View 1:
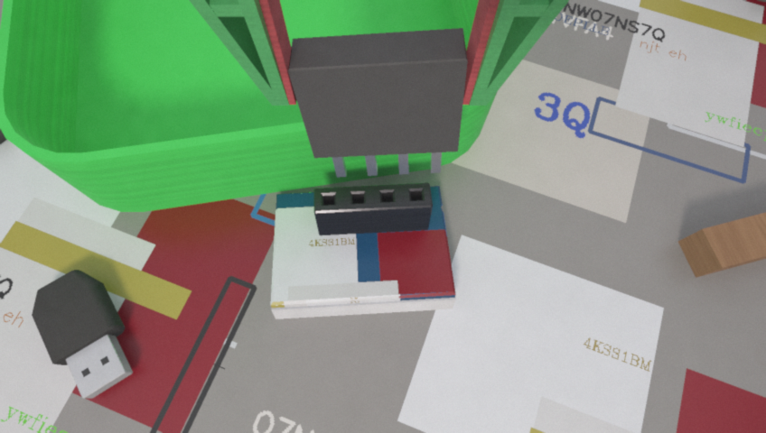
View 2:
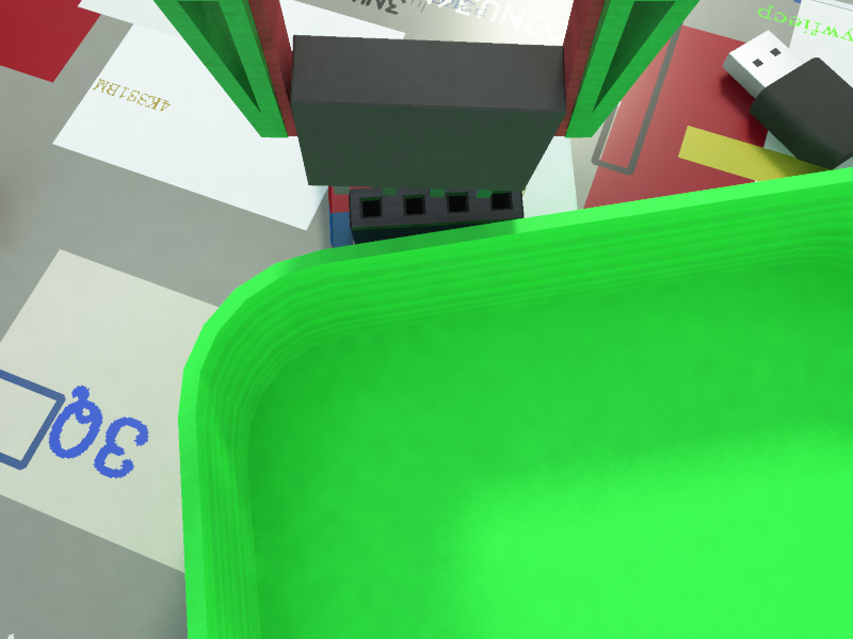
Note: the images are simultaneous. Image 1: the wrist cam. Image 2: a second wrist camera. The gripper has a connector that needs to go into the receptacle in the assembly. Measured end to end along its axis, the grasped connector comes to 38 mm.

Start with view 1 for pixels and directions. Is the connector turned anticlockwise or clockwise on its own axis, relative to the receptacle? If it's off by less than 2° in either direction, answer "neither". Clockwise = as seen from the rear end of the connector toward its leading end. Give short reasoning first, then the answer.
Across its leading end, its midline runs from (337, 173) to (440, 168)
Matched to the receptacle, that would run from (337, 175) to (439, 166)
So it's rolled about 3° clockwise
Final answer: Clockwise

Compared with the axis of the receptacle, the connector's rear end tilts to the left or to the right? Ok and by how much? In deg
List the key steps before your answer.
Leading end at (388, 171)
30 mm back along its center line: (379, 82)
If it were straight, that would be at (390, 82)
The difference has a component of 10.9 px to the left
At about 4.94 px/mm, that's 10.9 / 4.94 = 2.2 mm
Its rear end leans asin(2.2 / 30) = 4° that way, so its leading end points to the right
Final answer: Left, 4°

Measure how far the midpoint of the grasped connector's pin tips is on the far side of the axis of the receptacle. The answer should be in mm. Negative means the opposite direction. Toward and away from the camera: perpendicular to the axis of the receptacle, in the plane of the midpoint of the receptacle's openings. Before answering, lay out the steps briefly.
View 1: leading end at (388, 171), receptacle at (372, 196)
View 2: leading end at (412, 189), receptacle at (436, 204)
Let g be the gap along the axis, d the offset away from view 1's camera, and s the offset to the right in view 1
s ≈ 4.1 mm
In view 1 it looks 6.5 mm out along the axis: 0.55 g + 0.83 d - 0.02 s = 6.5
In view 2 it looks 2.3 mm out along the axis: 0.35 g - 0.94 d - 0.03 s = 2.3
Solving: g = 10.2 mm, d = 1.2 mm
Final answer: 1.2

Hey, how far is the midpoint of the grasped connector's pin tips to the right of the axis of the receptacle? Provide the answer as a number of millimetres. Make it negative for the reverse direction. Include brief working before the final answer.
Leading end at (388, 171), receptacle at (372, 196)
Gap along the axis ≈ 10.2 mm
Pushed straight in, it lands at (387, 193)
Its miss has a component of 14.9 px to the right
Scale that way ≈ 3.66 px/mm
Offset = 14.9 / 3.66 = 4.1 mm
Final answer: 4.1
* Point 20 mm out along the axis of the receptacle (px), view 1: (371, 150)
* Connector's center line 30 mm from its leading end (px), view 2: (425, 106)
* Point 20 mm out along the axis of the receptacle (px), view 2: (437, 159)
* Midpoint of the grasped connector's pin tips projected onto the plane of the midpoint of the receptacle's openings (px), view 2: (413, 209)

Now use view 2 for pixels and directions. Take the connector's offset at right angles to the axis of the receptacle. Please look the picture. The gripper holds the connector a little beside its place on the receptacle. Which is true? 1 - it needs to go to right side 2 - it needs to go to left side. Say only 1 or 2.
1
